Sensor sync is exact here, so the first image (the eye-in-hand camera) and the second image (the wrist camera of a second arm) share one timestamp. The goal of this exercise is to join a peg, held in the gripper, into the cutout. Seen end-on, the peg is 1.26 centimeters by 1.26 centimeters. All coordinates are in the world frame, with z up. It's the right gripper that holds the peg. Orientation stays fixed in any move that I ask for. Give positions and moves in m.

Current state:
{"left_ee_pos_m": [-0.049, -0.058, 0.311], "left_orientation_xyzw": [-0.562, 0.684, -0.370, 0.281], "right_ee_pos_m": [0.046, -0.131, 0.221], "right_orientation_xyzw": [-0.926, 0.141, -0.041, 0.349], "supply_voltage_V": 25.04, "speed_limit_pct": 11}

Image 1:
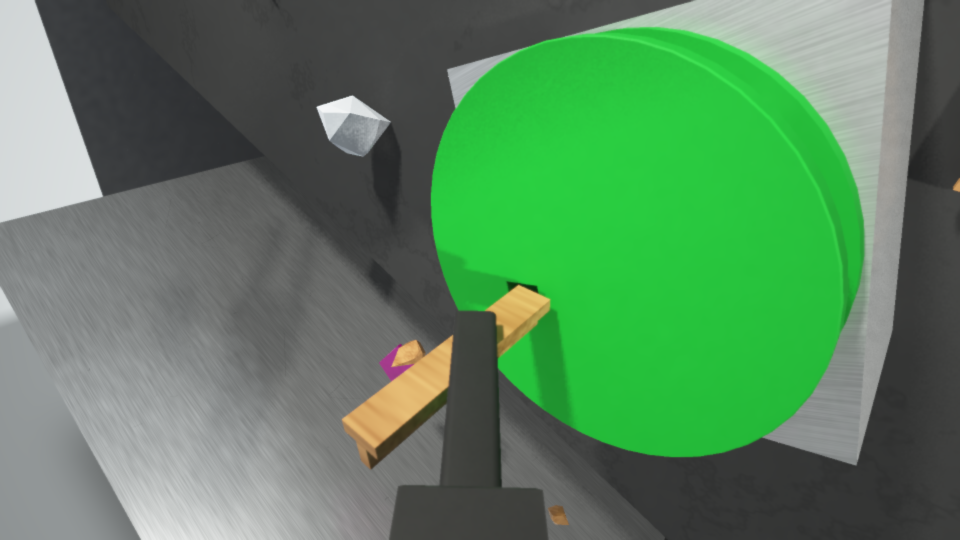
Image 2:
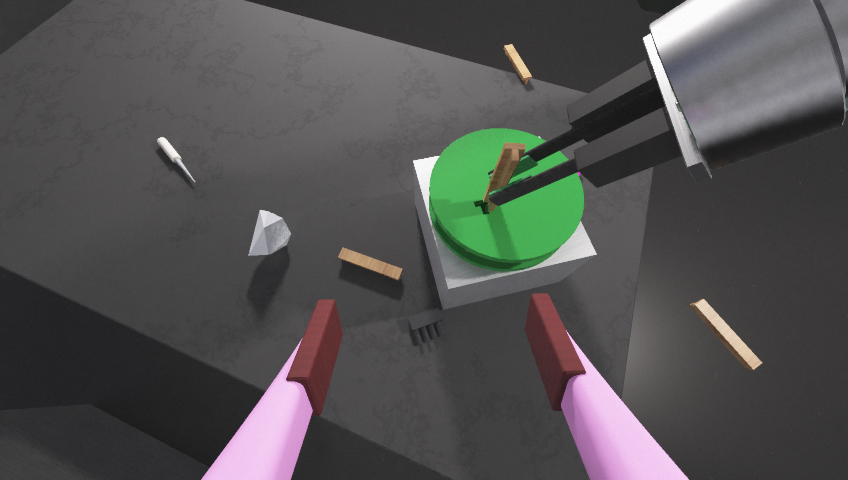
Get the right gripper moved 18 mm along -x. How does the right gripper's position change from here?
[-0.018, 0.000, 0.000]
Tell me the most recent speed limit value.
11%
